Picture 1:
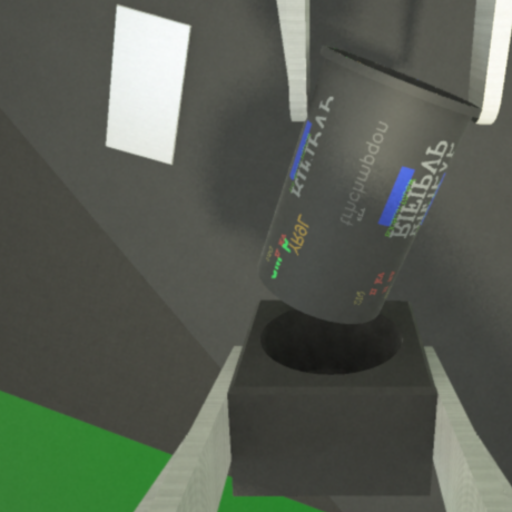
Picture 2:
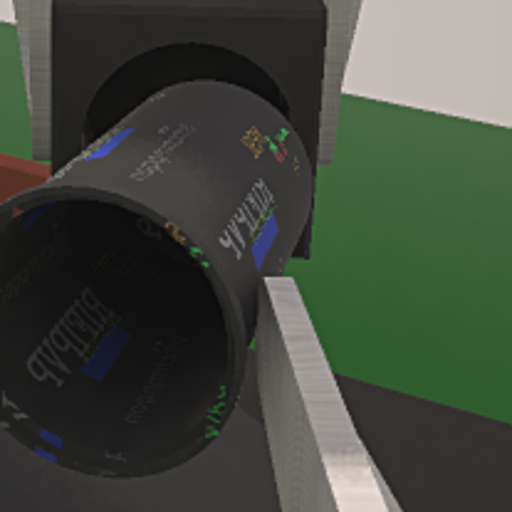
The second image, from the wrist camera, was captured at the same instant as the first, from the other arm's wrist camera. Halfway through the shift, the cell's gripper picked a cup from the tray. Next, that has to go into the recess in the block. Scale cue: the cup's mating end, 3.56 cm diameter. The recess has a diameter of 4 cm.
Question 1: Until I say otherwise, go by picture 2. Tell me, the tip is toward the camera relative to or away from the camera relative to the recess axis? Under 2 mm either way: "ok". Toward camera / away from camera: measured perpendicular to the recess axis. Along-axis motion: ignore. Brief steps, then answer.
Picture 2: tip at (211, 178), recess at (188, 144)
Picture 1: tip at (320, 285), recess at (331, 335)
Let g be the gap along the axis, d the offset away from picture 2's camera, and s the offset to the right in picture 2
s ≈ 3.1 mm
In picture 2 it looks 6.5 mm out along the axis: 0.39 g + 0.92 d - 0.02 s = 6.5
In picture 1 it looks 13.4 mm out along the axis: 0.87 g + 0.48 d - 0.09 s = 13.4
Solving: g = 15.4 mm, d = 0.6 mm
Answer: ok
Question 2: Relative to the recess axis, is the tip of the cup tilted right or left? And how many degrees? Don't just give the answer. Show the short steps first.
Tip at (211, 178)
50 mm back along its center line: (113, 304)
If it were straight, that would be at (238, 333)
The difference has a component of 119.6 px left
At about 7.39 px/mm, that's 119.6 / 7.39 = 16.2 mm
Its back end leans asin(16.2 / 50) = 19° that way, so its tip points right
Answer: right, 19 deg
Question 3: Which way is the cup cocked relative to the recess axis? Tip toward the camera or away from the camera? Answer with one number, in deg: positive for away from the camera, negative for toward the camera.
6
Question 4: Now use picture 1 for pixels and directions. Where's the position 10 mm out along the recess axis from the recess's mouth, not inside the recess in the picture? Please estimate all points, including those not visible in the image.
(331, 303)
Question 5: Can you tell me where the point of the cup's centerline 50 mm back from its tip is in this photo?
(389, 112)
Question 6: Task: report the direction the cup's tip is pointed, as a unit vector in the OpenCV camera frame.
[-0.35, 0.88, 0.32]
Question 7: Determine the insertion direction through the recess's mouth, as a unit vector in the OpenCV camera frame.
[-0.02, 0.95, 0.31]
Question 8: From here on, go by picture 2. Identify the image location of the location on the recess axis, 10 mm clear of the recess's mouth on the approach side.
(191, 166)
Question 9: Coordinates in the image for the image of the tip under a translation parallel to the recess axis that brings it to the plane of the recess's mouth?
(205, 144)
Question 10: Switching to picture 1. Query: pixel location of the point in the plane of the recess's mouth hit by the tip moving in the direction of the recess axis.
(320, 335)
